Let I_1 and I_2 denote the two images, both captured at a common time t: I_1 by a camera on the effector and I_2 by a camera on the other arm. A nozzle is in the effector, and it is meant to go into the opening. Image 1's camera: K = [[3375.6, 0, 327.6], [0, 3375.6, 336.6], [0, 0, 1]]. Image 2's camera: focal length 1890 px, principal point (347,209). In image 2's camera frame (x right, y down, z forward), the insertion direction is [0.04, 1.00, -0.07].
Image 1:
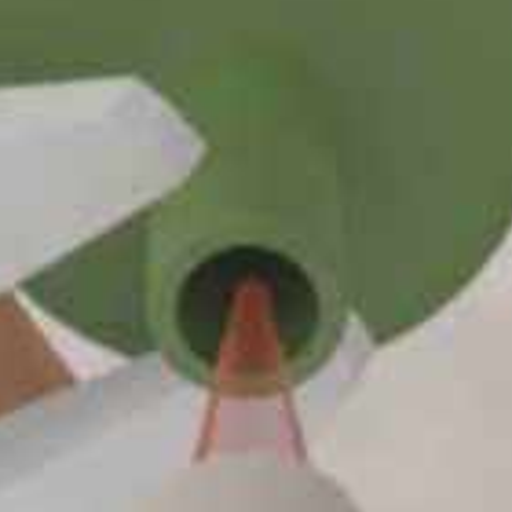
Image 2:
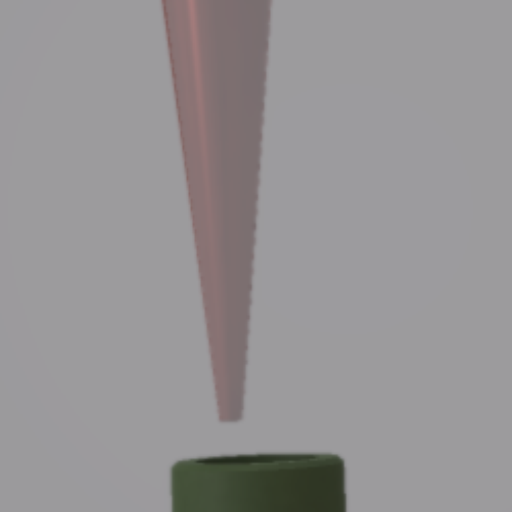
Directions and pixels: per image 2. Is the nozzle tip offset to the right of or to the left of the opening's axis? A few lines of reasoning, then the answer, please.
Leading end at (231,420), opening at (257,459)
Gap along the axis ≈ 2.8 mm
Pushed straight in, it lands at (232,458)
Its miss has a component of 25.2 px to the left
Scale that way ≈ 13.61 px/mm
Offset = 25.2 / 13.61 = 1.9 mm
Answer: Left
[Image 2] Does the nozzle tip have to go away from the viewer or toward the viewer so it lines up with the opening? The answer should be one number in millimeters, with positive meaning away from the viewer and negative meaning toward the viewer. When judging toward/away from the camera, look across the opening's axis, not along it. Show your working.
Image 2: leading end at (231,420), opening at (257,459)
Image 1: leading end at (252,291), opening at (247,311)
Let g be the gap along the axis, d the offset away from image 2's camera, and s the offset to the right in image 2
s ≈ -1.8 mm
In image 2 it looks 2.9 mm out along the axis: 1.0 g + 0.06 d = 2.9
In image 1 it looks 0.3 mm across the axis (right is positive): 0.78 d + 0.62 s = 0.3
Solving: g = 2.8 mm, d = 1.8 mm
Answer: -1.8
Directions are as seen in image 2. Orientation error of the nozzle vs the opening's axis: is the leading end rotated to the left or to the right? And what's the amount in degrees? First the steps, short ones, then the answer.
Leading end at (231,420)
30 mm back along its center line: (217,18)
If it were straight, that would be at (217,19)
The difference has a component of 0.1 px to the left
At about 13.35 px/mm, that's 0.1 / 13.35 = 0.0 mm
Its back end leans asin(0.0 / 30) = 0° that way
Answer: 0 deg
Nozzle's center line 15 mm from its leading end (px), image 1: (251,399)
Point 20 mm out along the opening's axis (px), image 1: (250,454)
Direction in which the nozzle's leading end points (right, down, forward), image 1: [-0.02, -0.43, 0.90]
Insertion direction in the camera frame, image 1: [-0.03, -0.42, 0.91]
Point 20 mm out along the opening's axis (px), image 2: (248,186)
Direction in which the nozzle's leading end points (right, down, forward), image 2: [0.04, 1.00, -0.05]
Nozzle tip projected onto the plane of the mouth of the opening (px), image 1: (251,273)
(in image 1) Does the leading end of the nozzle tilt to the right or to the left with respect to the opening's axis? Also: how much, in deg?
1 deg right
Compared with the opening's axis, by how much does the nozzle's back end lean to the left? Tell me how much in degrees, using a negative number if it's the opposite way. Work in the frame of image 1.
1
